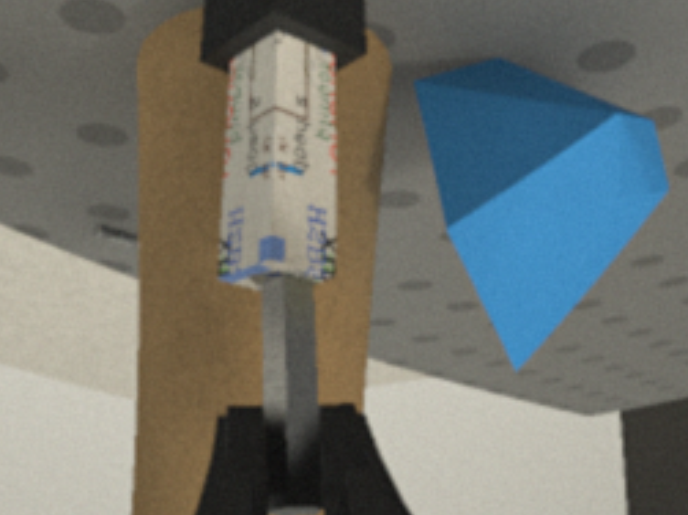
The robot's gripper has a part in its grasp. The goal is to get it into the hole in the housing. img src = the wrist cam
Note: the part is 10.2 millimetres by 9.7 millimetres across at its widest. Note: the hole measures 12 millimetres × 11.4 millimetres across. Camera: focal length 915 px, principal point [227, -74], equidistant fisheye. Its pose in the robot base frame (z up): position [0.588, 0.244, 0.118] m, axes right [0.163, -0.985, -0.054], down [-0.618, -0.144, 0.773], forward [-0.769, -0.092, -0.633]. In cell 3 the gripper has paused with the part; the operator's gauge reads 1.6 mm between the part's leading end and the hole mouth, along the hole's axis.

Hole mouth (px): [275, 279]
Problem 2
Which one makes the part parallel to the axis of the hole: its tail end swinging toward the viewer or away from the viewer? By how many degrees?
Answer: Away, 8°
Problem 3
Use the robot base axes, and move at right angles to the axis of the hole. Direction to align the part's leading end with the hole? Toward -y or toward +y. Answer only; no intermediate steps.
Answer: +y
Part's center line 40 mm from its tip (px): [294, 482]
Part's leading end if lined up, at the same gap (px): [275, 287]
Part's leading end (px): [289, 285]
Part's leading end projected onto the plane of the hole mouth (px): [289, 277]
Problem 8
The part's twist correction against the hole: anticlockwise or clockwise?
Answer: The twist correction is clockwise.
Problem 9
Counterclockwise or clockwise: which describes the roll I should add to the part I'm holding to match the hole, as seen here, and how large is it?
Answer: Clockwise, 16°.
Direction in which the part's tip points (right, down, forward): [0.01, -0.67, 0.74]
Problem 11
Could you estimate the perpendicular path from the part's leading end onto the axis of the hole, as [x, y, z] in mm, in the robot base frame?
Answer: [-2.0, 2.3, 0.0]
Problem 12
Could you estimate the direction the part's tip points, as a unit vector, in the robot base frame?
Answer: [-0.15, 0.02, -0.99]
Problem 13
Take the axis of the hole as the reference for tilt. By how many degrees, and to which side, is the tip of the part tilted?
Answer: 3° to the left
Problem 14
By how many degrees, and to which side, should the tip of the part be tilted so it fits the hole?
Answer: 3° to the right
